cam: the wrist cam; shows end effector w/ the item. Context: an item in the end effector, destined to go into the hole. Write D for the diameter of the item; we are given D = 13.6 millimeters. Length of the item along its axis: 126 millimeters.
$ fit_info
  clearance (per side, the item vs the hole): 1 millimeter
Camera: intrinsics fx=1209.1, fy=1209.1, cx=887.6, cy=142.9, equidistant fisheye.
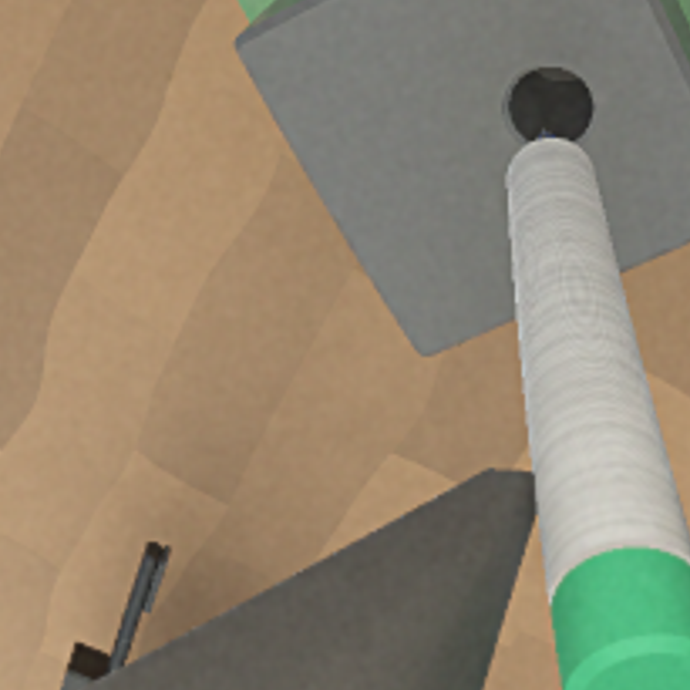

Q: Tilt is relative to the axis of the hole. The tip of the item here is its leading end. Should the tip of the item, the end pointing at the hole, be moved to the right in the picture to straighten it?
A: Yes

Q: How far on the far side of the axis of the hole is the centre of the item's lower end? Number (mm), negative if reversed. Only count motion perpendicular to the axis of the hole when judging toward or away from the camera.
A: -1

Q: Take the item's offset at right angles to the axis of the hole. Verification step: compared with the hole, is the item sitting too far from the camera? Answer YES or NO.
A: NO

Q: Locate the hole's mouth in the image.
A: (550, 109)

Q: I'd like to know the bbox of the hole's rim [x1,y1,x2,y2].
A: [508, 68, 593, 149]

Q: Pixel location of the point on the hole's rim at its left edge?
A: (508, 101)

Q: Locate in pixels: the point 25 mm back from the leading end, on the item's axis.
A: (552, 193)

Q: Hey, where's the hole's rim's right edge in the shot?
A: (592, 117)

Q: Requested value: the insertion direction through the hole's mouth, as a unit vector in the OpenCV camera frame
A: [-0.20, -0.36, 0.91]

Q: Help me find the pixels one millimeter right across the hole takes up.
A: 5.5

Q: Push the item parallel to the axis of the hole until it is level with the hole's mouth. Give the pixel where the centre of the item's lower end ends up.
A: (549, 103)

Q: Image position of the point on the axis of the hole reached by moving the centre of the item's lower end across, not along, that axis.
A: (544, 140)
